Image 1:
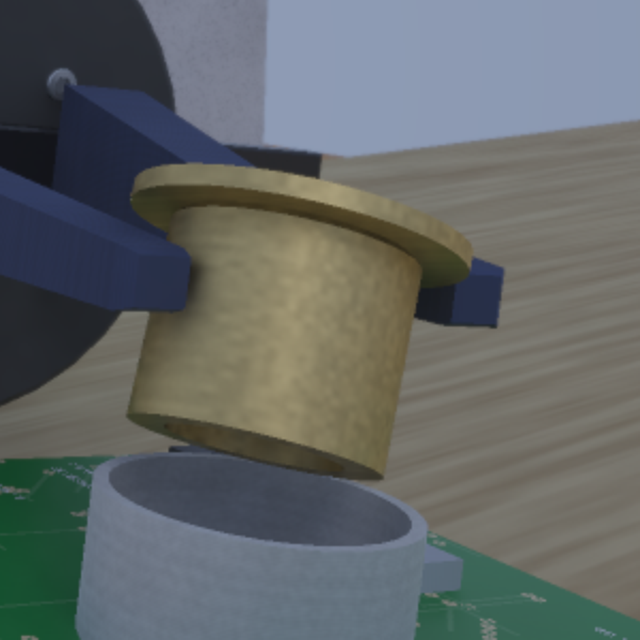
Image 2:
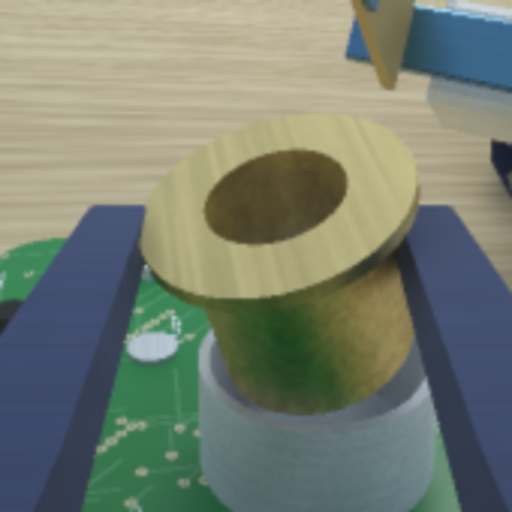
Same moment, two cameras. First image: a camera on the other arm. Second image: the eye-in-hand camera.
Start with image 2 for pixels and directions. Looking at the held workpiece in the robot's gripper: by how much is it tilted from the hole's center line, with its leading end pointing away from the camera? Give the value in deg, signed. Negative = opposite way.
14
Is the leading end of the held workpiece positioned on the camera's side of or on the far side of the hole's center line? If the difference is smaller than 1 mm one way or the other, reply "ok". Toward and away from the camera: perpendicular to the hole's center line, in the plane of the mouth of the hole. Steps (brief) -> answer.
Image 2: leading end at (318, 334), hole at (317, 354)
Image 1: leading end at (253, 447), hole at (258, 497)
Let g be the gap along the axis, d the offset away from image 2's camera, and s the offset to the right in image 2
s ≈ 0.1 mm
In image 2 it looks 2.5 mm out along the axis: 0.84 g + 0.54 d = 2.5
In image 1 it looks 4.5 mm out along the axis: 0.97 g - 0.21 d - 0.12 s = 4.5
Solving: g = 4.2 mm, d = -1.9 mm
Final answer: Camera's side
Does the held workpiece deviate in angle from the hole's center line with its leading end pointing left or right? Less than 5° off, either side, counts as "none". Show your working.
Leading end at (318, 334)
20 mm back along its center line: (280, 211)
If it were straight, that would be at (320, 187)
The difference has a component of 38.3 px left
At about 8.34 px/mm, that's 38.3 / 8.34 = 4.6 mm
Its back end leans asin(4.6 / 20) = 13° that way, so its leading end points right
Final answer: Right
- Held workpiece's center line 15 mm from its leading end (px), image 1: (284, 294)
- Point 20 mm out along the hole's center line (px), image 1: (284, 286)
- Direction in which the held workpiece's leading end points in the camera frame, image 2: [0.24, 0.87, 0.44]
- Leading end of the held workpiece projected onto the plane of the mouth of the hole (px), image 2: (317, 363)
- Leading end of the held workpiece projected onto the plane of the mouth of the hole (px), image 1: (247, 491)
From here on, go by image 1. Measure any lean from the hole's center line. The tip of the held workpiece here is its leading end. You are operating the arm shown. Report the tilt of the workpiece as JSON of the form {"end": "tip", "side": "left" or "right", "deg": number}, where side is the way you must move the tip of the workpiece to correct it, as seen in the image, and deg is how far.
{"end": "tip", "side": "right", "deg": 5}
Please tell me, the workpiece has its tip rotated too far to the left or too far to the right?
Too far to the left.
